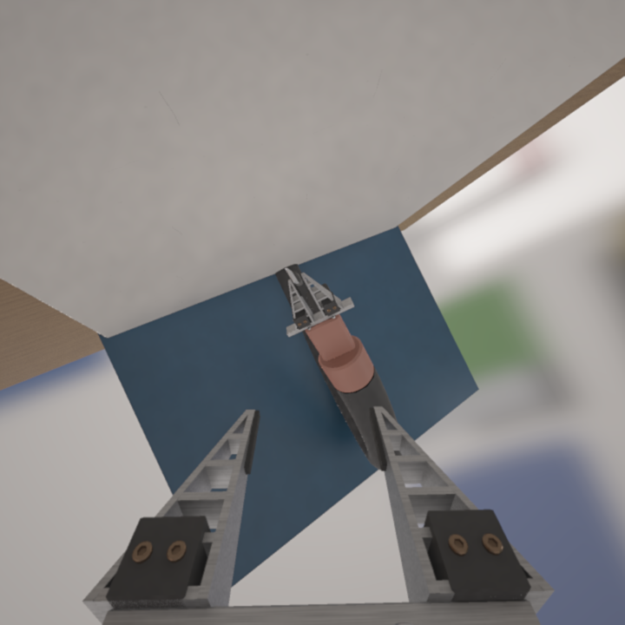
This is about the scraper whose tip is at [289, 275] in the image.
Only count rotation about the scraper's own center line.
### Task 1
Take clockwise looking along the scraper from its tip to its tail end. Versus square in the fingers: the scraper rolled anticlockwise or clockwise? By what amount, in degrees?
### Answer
7° anticlockwise
